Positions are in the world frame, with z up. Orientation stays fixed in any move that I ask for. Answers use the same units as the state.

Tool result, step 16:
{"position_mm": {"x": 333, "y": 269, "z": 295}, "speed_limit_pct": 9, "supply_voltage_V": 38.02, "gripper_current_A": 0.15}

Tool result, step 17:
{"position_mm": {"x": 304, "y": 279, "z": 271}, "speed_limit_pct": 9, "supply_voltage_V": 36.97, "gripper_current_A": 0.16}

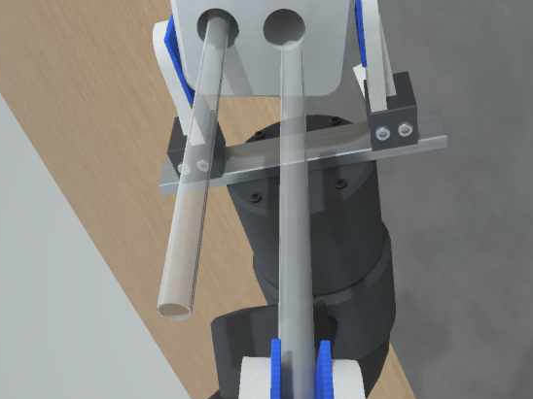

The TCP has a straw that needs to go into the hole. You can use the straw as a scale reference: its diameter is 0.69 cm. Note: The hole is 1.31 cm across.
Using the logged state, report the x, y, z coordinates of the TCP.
{"x": 304, "y": 279, "z": 271}
